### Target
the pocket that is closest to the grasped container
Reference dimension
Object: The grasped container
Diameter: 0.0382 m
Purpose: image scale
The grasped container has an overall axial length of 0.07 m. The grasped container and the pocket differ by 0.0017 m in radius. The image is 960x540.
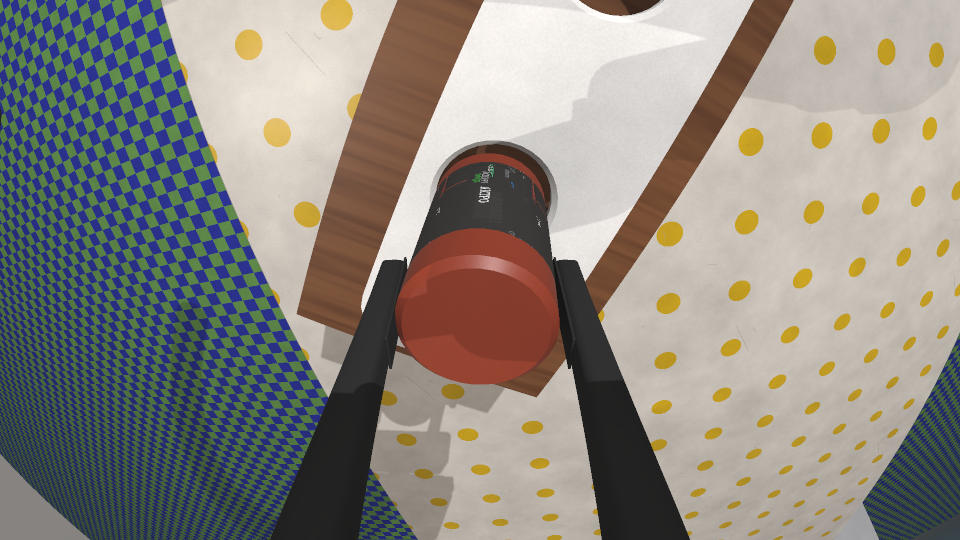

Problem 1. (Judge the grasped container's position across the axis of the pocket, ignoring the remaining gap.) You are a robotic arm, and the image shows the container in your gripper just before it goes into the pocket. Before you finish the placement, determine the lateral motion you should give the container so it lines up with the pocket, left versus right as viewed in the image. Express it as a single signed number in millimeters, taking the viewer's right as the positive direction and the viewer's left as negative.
+1.3 mm

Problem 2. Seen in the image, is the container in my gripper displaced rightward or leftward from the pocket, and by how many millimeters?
Leftward, 1.3 mm

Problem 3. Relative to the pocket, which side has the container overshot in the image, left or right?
Left

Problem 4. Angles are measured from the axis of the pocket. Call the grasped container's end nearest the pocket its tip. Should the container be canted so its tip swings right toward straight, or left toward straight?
Left
